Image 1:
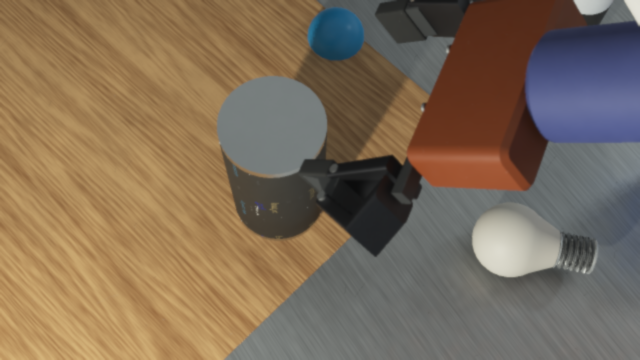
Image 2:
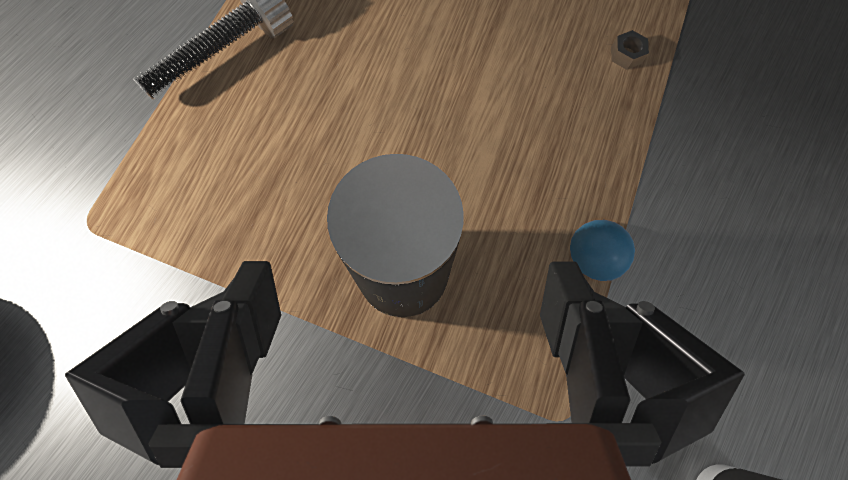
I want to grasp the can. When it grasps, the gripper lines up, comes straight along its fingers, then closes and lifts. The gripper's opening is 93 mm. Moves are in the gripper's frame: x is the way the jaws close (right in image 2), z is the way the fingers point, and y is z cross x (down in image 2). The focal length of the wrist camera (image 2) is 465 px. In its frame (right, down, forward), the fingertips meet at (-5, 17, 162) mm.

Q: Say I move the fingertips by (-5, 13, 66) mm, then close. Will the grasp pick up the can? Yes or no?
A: Yes

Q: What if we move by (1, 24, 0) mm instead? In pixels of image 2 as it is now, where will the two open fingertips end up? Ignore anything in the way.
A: (289, 339) and (537, 339)

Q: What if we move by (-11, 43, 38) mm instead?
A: (288, 310) and (488, 310)

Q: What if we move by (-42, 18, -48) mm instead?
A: (93, 447) and (426, 446)

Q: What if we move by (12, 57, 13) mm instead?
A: (333, 373) and (545, 373)
